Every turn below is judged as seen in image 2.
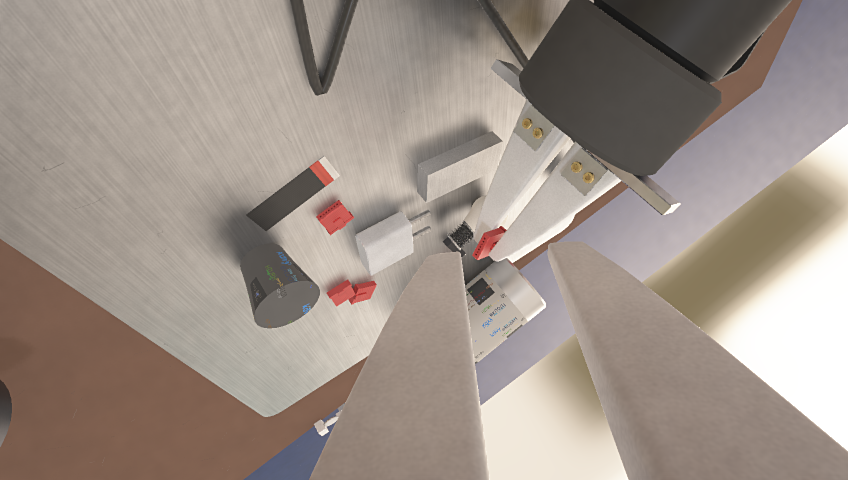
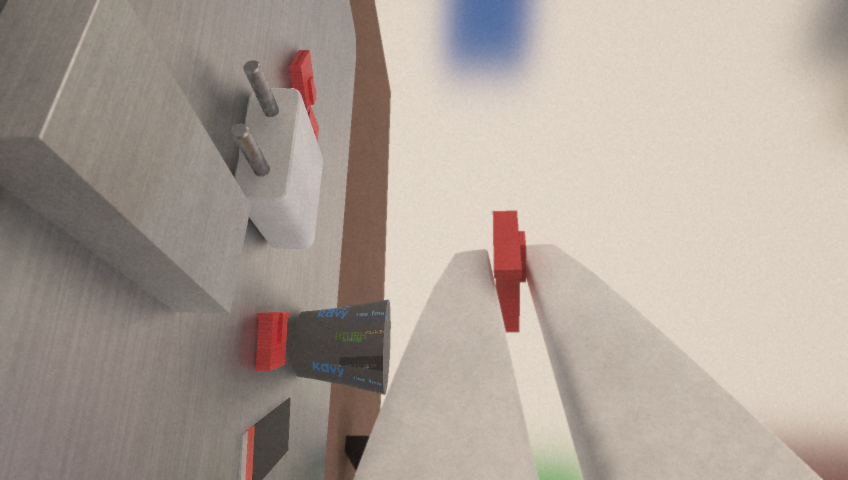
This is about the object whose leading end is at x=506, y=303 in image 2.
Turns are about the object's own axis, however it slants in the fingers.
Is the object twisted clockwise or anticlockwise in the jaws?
clockwise
